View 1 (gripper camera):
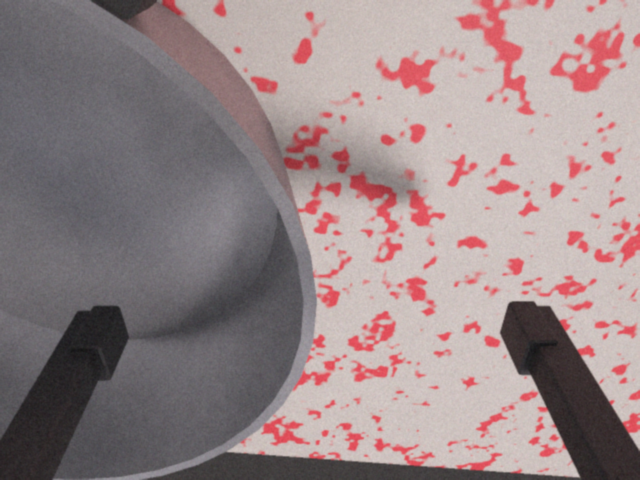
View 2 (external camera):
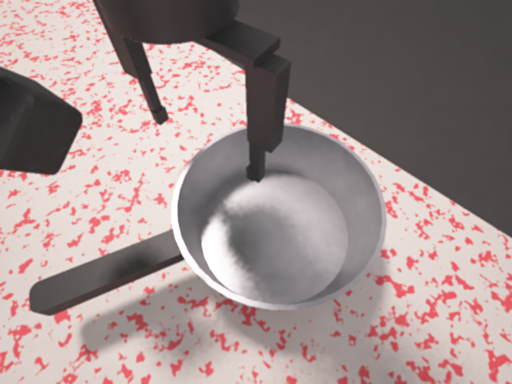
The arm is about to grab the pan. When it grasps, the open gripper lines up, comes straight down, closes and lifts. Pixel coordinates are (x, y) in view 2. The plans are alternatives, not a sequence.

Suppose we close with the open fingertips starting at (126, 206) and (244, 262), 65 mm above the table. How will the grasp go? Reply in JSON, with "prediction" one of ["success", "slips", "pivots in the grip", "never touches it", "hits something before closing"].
{"prediction": "never touches it"}

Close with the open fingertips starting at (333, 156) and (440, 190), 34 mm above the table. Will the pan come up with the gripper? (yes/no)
no
